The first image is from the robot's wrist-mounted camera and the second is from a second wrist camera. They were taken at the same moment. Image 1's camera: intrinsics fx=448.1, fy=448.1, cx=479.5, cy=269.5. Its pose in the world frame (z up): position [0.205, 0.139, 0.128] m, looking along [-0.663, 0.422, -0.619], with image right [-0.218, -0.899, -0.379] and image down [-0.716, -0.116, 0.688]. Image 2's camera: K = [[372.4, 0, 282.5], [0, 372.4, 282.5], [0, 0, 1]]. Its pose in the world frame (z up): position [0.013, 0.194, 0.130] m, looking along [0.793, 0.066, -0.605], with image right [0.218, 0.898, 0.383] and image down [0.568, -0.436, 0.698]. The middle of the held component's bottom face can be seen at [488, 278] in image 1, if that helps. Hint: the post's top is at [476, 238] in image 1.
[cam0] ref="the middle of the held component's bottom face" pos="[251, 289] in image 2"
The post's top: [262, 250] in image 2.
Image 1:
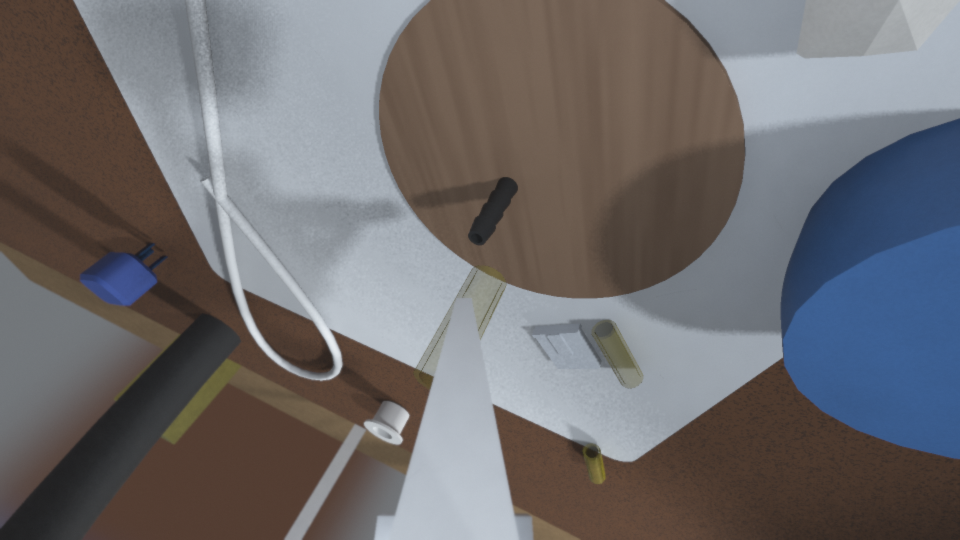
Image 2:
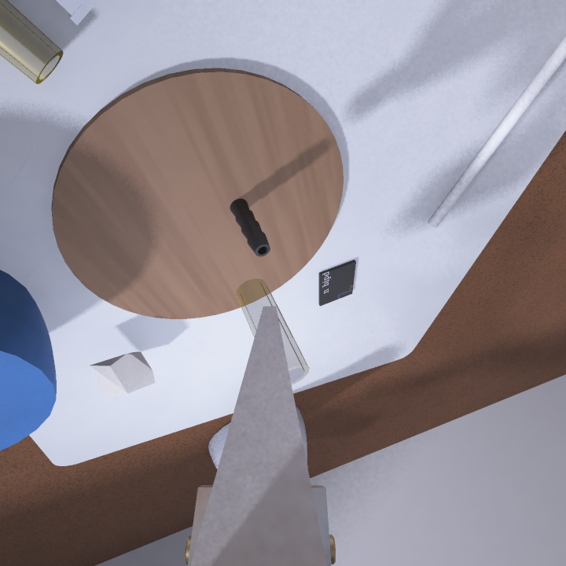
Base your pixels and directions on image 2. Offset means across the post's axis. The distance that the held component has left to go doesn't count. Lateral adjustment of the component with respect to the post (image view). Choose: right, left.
Right
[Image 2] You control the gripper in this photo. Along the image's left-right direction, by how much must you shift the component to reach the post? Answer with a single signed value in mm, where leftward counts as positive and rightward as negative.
-10.2 mm
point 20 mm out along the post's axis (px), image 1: [450, 282]
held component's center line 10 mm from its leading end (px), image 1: [475, 303]
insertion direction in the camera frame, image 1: [0.38, -0.69, 0.62]
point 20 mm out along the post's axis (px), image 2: [283, 287]
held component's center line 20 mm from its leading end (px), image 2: [272, 334]
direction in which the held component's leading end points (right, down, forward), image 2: [-0.38, -0.70, 0.61]
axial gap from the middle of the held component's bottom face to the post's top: 15.6 mm
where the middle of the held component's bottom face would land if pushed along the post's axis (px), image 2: [237, 260]
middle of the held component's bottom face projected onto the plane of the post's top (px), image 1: [506, 243]
